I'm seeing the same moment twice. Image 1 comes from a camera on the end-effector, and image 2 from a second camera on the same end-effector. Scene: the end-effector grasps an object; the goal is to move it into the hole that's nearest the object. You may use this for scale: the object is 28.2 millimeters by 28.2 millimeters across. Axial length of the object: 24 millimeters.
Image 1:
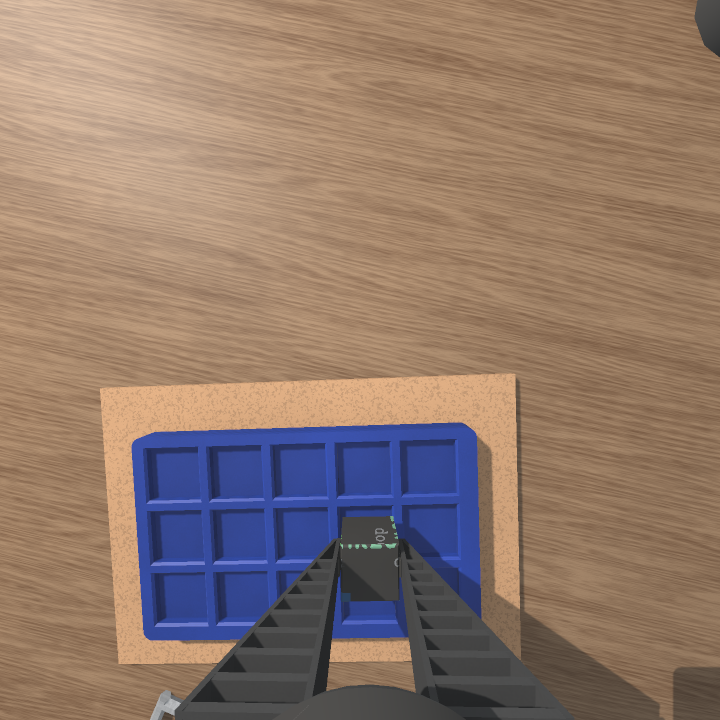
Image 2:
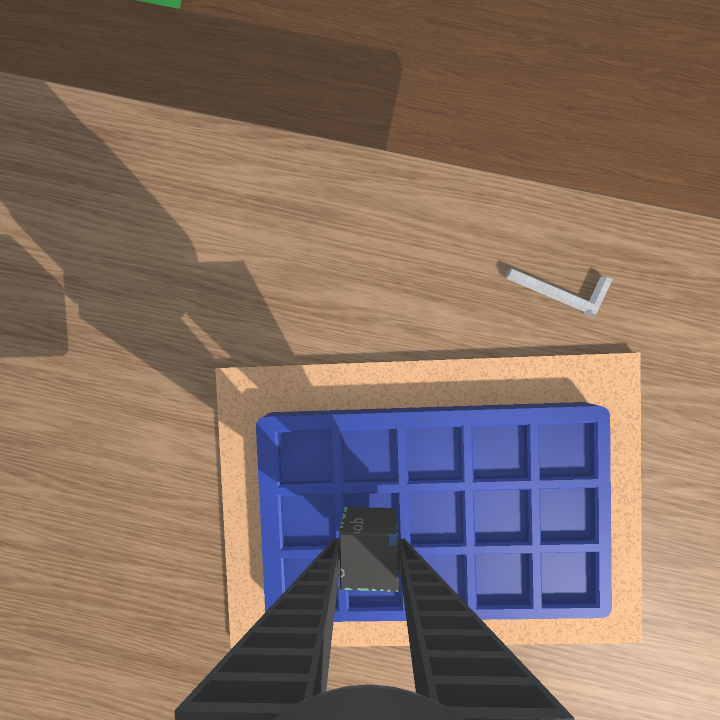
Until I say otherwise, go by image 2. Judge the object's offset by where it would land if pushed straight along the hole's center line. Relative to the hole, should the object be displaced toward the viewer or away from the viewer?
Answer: Toward the viewer
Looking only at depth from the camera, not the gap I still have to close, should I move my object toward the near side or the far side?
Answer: Toward the near side.
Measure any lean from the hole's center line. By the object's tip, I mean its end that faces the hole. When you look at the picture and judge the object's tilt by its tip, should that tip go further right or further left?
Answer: The tip should go further left.
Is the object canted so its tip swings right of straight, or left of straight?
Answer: Right
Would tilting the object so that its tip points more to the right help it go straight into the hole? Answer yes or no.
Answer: no
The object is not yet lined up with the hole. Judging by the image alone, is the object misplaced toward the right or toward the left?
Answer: Toward the left
